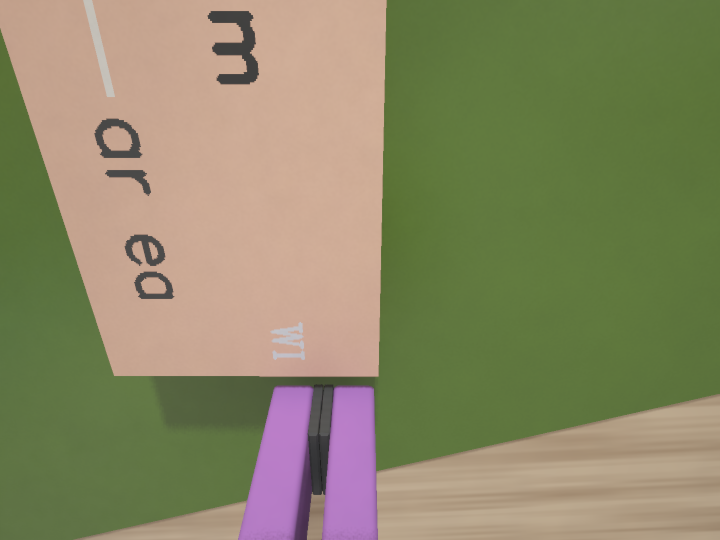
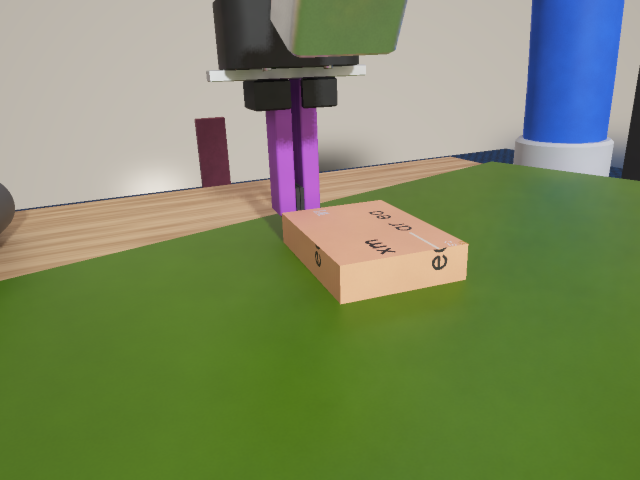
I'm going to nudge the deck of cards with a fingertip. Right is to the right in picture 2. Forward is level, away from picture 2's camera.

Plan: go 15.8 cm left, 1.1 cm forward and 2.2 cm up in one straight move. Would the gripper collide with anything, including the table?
No
